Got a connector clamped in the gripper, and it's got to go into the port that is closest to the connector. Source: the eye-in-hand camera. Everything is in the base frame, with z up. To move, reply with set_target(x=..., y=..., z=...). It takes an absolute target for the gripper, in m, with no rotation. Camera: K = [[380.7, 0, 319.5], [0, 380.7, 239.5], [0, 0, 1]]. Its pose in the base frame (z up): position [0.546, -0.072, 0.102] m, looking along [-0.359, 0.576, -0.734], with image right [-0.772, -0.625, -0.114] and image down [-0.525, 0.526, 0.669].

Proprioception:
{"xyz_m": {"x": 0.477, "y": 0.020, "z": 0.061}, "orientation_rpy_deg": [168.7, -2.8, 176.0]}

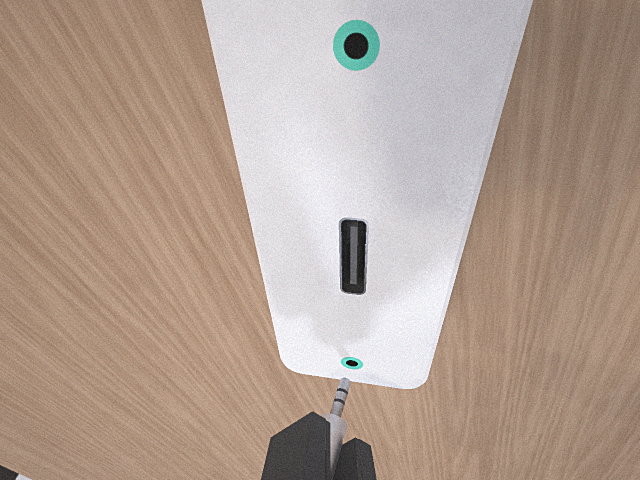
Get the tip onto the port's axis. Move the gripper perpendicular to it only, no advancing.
set_target(x=0.477, y=0.018, z=0.061)
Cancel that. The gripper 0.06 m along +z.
set_target(x=0.477, y=0.020, z=0.121)
